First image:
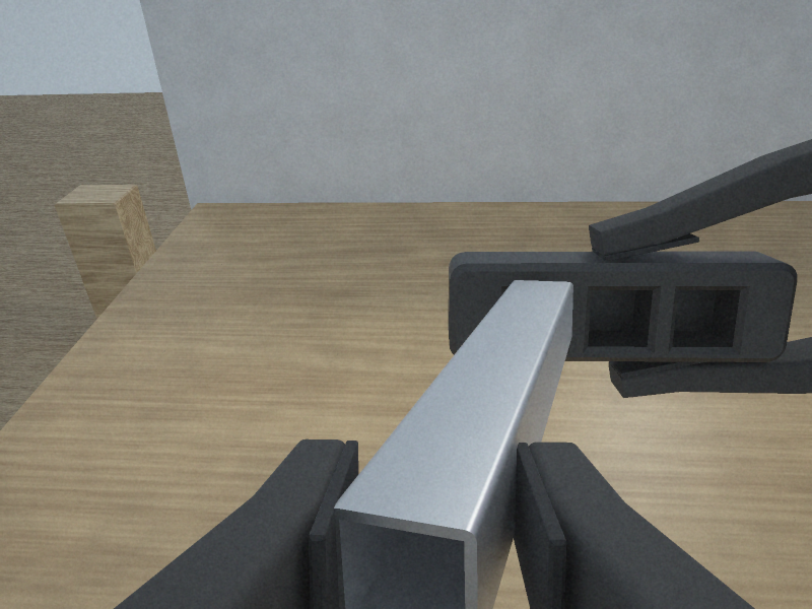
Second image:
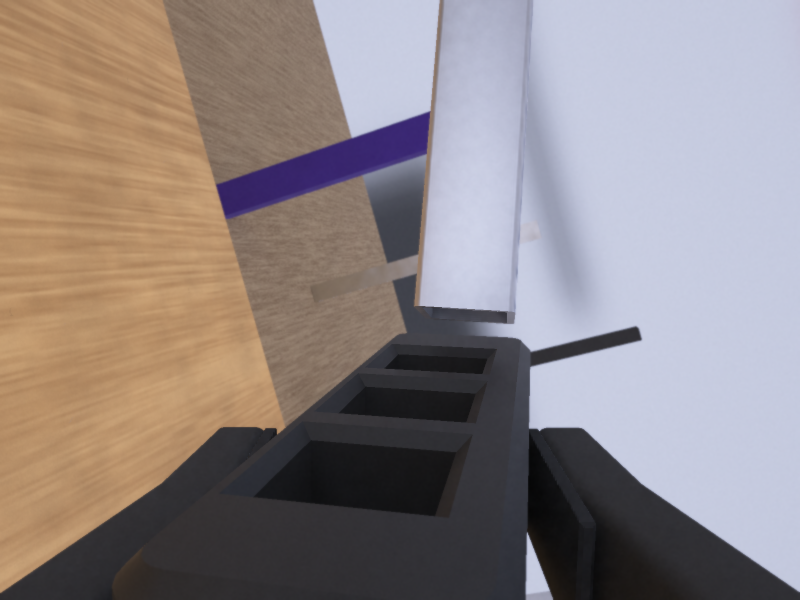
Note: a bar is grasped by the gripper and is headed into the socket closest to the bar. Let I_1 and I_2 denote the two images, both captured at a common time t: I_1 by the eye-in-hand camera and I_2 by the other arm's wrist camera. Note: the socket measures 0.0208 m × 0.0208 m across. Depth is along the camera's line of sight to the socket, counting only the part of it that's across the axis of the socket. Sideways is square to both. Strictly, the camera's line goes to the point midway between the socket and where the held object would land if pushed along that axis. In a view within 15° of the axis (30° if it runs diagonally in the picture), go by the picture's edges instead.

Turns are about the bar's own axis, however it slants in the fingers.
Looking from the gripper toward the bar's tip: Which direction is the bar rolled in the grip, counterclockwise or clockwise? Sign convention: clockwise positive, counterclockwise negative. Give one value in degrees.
-2
